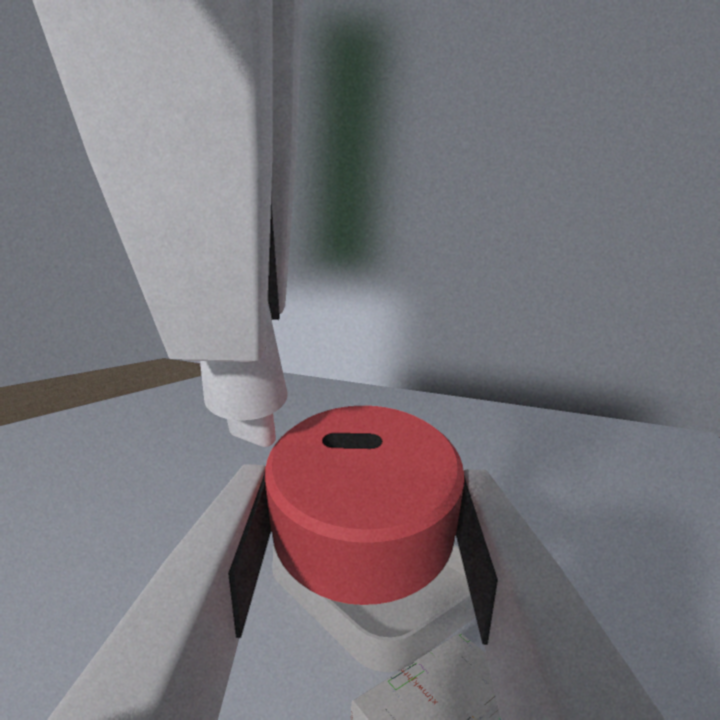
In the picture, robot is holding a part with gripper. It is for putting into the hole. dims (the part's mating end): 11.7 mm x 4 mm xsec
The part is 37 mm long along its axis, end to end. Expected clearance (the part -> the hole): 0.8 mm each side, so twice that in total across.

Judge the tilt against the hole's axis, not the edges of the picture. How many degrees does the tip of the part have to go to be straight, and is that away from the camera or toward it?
3.9°, toward the camera

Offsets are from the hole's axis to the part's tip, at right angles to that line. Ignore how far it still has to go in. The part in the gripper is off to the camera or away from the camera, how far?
Away from the camera, 4.2 mm.

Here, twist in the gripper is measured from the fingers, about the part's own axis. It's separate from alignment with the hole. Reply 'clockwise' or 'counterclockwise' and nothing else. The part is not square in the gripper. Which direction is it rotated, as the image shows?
clockwise

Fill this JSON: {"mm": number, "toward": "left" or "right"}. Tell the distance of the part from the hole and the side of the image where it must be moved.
{"mm": 21.5, "toward": "right"}

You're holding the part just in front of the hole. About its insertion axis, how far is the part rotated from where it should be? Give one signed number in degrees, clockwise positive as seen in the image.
+25.4°

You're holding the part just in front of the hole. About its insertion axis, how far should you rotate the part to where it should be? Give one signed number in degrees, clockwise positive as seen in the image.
-25.4°
